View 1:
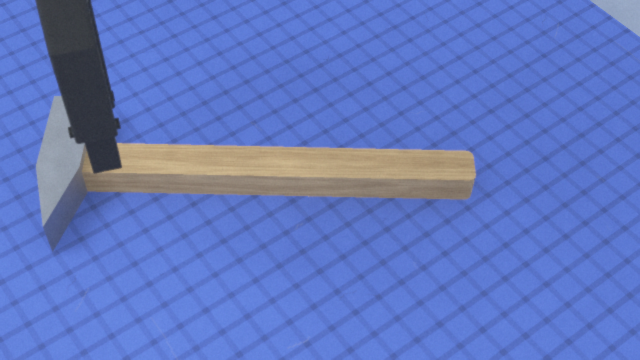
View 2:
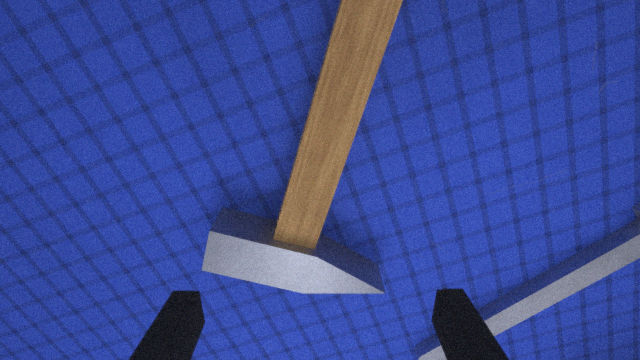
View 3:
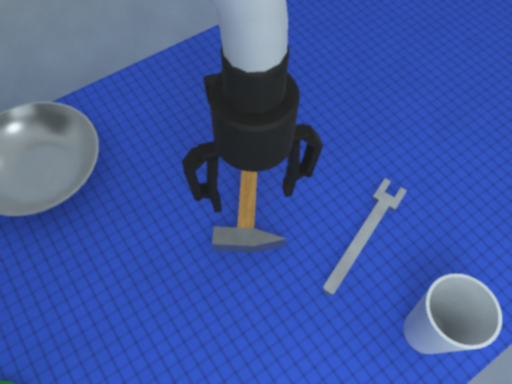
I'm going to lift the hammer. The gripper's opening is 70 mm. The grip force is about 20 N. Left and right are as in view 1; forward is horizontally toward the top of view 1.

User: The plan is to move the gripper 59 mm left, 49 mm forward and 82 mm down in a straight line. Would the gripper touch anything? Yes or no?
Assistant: Yes
